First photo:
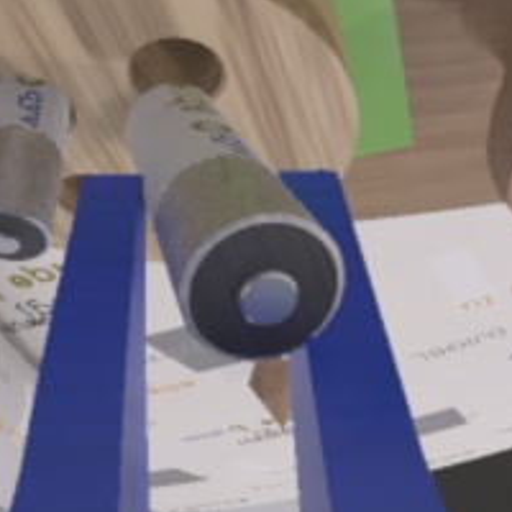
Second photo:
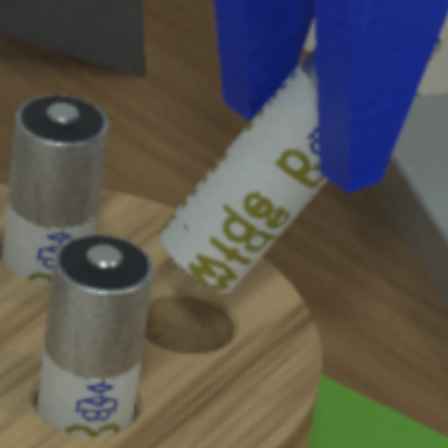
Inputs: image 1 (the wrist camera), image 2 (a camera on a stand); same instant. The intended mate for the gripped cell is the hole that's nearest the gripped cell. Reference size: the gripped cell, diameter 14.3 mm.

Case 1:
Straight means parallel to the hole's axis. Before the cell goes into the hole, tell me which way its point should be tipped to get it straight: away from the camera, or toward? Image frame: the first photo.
Toward
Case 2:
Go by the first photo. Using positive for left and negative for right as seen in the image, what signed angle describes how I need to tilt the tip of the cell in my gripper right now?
-9°
